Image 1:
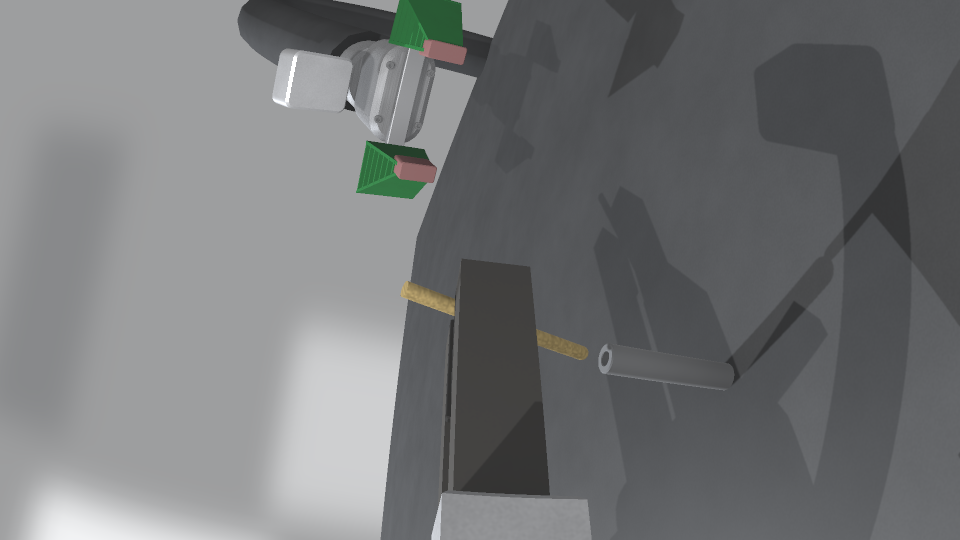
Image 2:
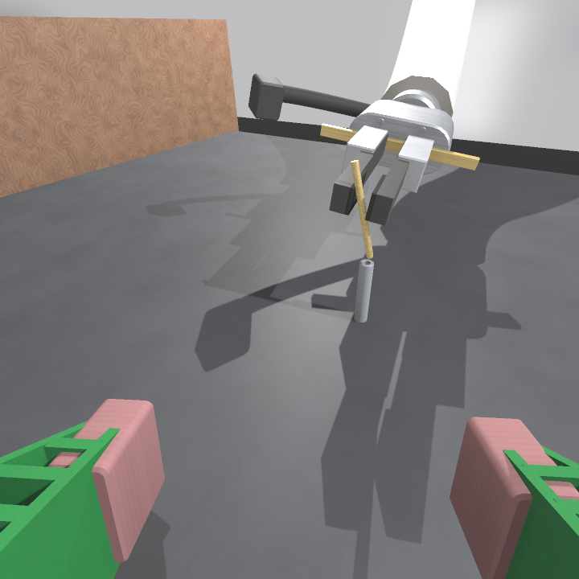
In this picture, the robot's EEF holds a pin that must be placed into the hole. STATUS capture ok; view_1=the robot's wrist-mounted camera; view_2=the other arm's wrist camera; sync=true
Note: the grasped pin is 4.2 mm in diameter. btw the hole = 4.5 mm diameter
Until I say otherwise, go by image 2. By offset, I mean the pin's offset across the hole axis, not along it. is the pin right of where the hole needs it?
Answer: yes
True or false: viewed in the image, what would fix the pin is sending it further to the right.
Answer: False
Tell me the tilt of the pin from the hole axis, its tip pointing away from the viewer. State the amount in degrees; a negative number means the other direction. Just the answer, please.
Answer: -5
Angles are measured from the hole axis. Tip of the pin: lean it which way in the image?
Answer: Left
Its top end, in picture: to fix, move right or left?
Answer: right
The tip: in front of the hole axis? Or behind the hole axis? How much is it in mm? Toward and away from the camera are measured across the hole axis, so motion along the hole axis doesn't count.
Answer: in front, 2.5 mm
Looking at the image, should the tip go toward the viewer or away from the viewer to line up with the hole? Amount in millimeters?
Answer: away, 2.5 mm
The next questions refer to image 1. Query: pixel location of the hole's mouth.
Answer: (604, 358)
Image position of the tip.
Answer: (586, 354)
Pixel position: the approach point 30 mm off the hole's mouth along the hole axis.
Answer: (509, 341)
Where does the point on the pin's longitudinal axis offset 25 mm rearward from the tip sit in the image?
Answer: (518, 330)
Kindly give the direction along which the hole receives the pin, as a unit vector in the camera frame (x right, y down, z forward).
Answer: [0.95, 0.20, 0.22]
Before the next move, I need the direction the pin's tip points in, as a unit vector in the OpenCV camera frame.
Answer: [0.84, 0.34, 0.41]
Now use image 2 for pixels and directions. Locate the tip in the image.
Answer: (370, 258)
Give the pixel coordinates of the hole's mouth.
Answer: (366, 262)
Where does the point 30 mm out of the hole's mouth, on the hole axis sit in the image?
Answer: (371, 219)
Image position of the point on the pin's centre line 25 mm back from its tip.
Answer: (364, 220)
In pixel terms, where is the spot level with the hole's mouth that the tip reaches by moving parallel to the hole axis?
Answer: (369, 264)
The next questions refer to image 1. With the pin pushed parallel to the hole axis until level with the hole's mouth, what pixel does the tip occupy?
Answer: (600, 357)
